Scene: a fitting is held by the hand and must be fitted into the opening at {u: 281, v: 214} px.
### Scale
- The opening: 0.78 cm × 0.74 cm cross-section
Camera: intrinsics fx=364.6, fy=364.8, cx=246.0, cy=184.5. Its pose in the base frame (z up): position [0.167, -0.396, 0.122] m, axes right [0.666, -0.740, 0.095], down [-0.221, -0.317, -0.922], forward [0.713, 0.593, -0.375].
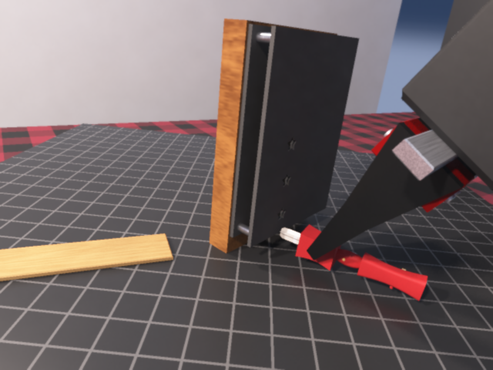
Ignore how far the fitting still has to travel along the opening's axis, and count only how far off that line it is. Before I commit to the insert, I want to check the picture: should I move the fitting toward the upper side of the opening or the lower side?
Move it toward the upper side in the picture.

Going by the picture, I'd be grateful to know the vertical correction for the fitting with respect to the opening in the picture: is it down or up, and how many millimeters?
Up, 9.5 mm

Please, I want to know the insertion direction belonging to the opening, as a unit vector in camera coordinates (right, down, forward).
[-0.74, -0.32, 0.59]

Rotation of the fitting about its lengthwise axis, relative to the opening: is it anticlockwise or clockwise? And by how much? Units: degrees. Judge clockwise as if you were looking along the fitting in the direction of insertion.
Unclear from this view: somewhere between 14° clockwise and 29° anticlockwise. I'd look again from closer, or from another side.

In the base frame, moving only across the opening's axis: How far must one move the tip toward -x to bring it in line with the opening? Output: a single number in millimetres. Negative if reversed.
-2.2

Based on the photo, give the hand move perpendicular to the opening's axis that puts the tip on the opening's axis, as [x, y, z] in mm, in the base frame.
[2.2, 0.0, 9.8]

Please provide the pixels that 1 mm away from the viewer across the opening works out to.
0.8

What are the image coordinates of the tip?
(281, 231)

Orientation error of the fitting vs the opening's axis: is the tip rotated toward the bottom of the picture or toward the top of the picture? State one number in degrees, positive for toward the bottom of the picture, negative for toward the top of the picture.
4

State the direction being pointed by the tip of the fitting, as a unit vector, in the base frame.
[-0.21, 0.98, 0.05]

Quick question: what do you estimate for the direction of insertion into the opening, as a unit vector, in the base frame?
[0.00, 1.00, 0.00]

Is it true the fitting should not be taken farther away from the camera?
Yes

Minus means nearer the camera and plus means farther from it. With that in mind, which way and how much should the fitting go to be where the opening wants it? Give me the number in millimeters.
-3.3 mm

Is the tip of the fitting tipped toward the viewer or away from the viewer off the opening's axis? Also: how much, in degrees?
toward, 12°

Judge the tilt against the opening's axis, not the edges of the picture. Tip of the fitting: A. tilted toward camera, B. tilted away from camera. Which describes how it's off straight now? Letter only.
A

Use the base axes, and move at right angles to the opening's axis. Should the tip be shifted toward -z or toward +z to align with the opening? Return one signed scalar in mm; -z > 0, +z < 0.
-9.8

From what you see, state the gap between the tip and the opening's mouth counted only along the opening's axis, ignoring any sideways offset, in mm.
3.1 mm
